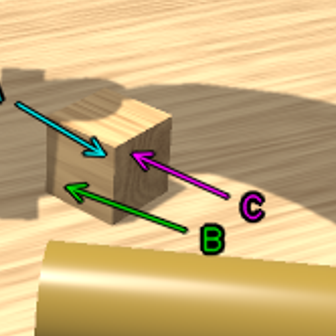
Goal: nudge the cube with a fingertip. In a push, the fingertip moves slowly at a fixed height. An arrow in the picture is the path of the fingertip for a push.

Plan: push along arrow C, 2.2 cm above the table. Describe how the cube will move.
It slides along with almost no turn.
